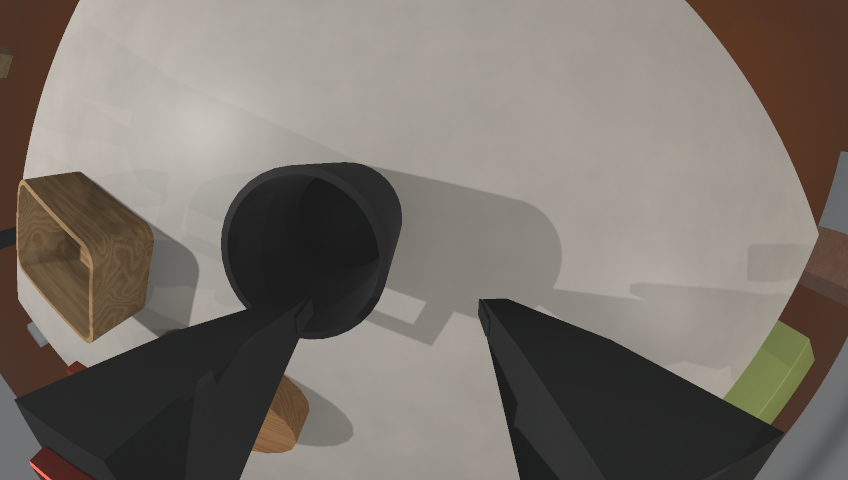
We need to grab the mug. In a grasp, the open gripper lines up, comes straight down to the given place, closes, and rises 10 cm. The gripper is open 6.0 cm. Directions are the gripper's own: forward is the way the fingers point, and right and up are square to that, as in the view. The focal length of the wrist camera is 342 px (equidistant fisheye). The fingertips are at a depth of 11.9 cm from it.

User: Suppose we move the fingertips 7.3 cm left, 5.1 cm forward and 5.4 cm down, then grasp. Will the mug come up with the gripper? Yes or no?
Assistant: No

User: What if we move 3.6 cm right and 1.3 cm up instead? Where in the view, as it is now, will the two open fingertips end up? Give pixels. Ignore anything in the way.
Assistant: (408, 272) and (574, 270)

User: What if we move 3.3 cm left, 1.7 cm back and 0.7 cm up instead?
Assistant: (211, 300) and (380, 309)

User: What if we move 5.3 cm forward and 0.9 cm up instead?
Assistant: (342, 246) and (462, 246)

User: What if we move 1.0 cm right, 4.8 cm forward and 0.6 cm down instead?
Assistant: (362, 278) and (483, 277)

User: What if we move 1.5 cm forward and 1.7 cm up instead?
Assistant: (319, 250) and (474, 250)

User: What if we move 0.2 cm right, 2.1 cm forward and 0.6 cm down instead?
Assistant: (332, 299) and (473, 299)

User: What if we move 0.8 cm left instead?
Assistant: (292, 304) and (455, 307)

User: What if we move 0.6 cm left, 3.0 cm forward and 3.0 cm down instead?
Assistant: (327, 336) and (453, 338)
